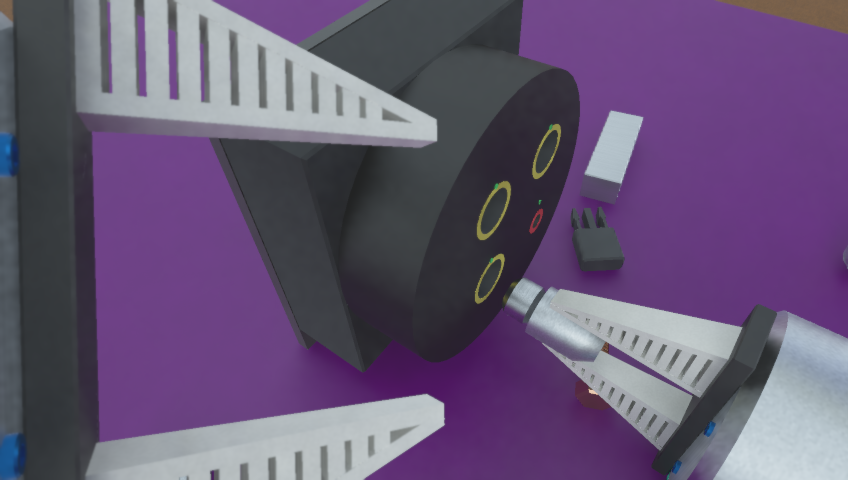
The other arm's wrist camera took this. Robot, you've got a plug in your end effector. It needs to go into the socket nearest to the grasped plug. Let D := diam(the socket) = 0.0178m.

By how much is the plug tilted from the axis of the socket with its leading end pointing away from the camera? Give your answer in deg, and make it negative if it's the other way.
-4
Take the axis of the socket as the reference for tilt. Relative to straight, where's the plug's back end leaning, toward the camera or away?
It's leaning away from the camera.
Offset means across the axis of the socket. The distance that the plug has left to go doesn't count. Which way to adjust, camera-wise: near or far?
Near.
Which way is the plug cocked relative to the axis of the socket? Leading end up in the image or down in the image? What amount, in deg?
Up, 3°
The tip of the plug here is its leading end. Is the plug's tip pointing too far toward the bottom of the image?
No
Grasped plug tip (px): (509, 292)
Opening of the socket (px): (489, 278)
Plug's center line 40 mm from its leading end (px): (598, 344)
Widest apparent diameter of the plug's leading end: 29 px
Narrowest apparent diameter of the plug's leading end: 5 px
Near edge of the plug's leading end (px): (506, 290)
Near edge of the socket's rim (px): (483, 275)
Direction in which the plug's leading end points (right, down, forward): [-0.80, -0.47, 0.37]
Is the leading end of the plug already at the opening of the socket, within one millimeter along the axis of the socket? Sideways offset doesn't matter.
No
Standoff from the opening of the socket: 6.9 mm
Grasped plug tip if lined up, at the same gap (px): (504, 286)
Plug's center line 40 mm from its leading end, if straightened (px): (600, 339)
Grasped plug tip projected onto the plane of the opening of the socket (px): (495, 284)
